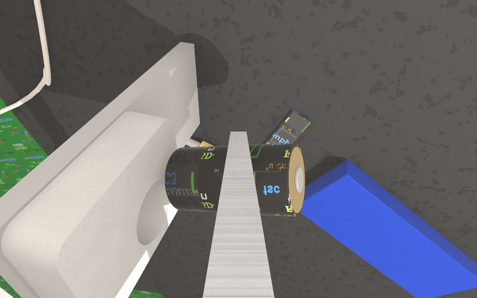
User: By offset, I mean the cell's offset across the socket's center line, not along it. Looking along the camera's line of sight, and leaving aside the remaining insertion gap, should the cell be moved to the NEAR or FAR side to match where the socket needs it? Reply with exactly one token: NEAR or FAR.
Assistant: NEAR
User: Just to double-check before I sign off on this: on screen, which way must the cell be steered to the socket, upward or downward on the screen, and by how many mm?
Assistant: Downward, 19 mm
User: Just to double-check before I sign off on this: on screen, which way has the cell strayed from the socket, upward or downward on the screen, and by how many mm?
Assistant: Upward, 19 mm
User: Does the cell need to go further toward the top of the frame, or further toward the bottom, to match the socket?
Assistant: Further toward the bottom
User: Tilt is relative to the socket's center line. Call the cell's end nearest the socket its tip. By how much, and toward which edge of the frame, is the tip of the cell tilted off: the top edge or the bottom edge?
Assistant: 10° toward the bottom edge
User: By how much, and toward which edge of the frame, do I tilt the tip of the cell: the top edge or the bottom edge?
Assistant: 10° toward the top edge
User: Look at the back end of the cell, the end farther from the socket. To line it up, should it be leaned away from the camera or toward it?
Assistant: Away
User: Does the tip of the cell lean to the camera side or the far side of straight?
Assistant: It leans to the far side, by 15°.
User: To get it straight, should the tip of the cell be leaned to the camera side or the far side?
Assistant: Lean it 15° to the camera side.
